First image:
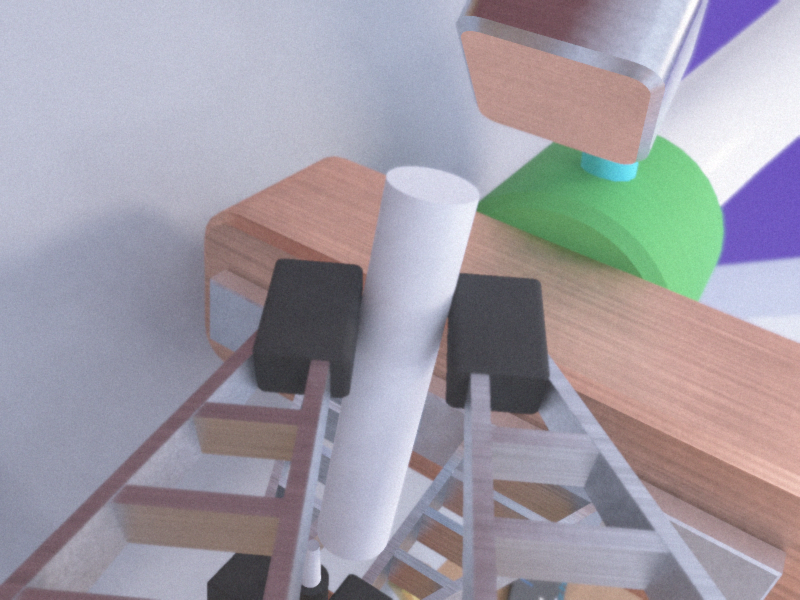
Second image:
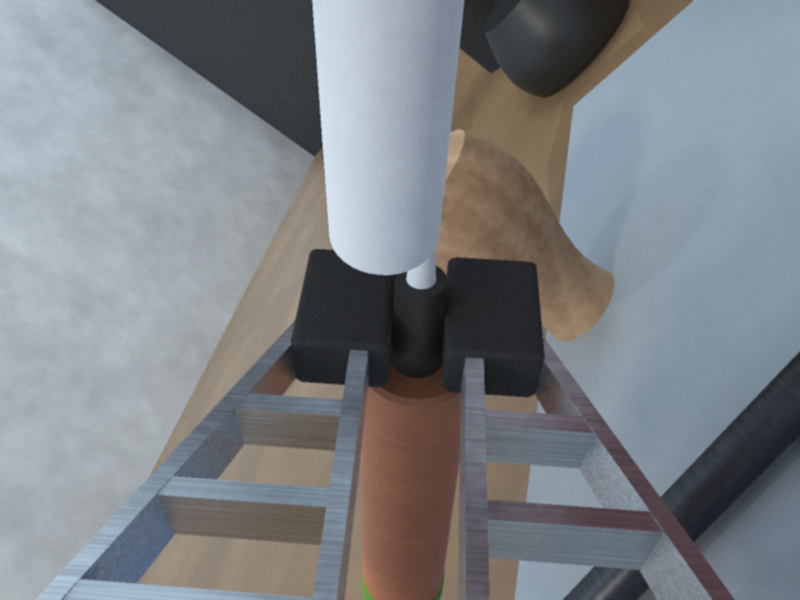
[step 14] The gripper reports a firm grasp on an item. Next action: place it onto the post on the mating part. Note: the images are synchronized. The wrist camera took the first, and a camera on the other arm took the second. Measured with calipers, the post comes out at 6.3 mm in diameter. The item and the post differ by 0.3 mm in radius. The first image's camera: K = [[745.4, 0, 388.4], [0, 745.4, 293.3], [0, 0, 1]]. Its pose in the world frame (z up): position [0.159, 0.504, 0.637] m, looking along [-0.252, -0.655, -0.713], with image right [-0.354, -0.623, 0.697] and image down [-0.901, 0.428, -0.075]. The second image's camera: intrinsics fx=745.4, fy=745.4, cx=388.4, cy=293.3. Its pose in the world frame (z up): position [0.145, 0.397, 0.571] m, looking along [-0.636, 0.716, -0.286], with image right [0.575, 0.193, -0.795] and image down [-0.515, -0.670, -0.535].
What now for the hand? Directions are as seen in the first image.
Tilt the item's tail end 4° left and 9° toward the camera, pivoting on its leading end. Move the item 5.5 mm left and 2.0 mm toward the camera. Then guide it straight on.
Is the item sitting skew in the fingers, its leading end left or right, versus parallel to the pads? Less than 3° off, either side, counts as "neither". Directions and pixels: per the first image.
Left
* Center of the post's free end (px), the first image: [312, 545]
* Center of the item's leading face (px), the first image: [352, 533]
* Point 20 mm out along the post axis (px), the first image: [320, 454]
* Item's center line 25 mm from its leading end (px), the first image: [383, 396]
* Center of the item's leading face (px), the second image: [384, 233]
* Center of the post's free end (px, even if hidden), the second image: [425, 216]
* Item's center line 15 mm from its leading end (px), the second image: [386, 108]
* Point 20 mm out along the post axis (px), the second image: [437, 21]
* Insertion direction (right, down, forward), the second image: [-0.02, 0.73, 0.69]
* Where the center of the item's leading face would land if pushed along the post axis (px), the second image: [384, 241]
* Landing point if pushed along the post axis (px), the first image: [351, 537]
